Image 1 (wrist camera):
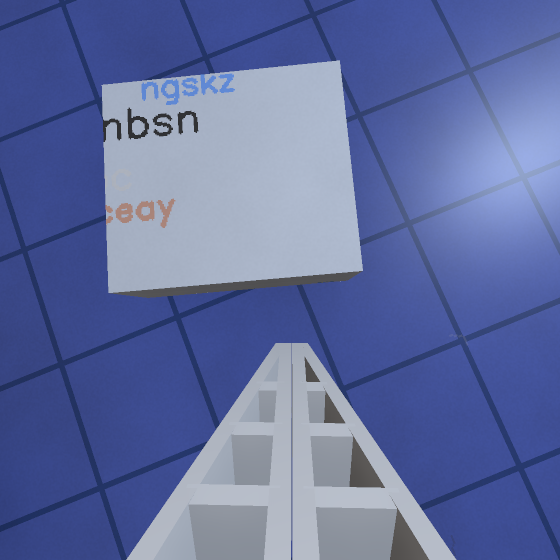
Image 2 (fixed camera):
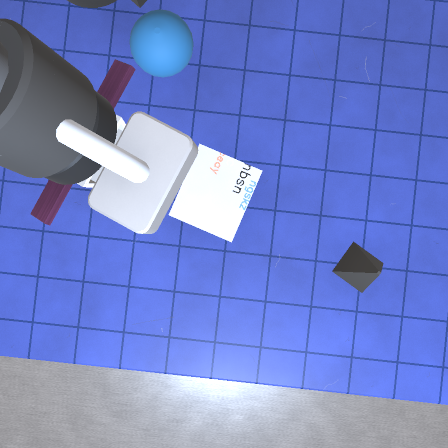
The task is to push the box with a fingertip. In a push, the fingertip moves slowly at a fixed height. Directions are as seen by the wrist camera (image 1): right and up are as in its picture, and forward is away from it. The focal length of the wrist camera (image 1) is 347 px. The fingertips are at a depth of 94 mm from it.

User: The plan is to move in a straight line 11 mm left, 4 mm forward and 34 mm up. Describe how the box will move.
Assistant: It slides along with almost no turn.

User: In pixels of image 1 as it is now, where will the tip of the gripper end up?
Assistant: (253, 243)

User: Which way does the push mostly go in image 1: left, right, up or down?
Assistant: up

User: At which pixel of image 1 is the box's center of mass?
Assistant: (234, 190)

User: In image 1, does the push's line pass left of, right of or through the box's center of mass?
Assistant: Through it

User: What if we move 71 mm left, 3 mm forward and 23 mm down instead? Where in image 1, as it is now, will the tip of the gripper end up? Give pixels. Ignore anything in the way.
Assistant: (40, 446)

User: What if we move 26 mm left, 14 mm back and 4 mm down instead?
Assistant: (183, 399)

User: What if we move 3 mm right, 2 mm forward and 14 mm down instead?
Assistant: (300, 418)
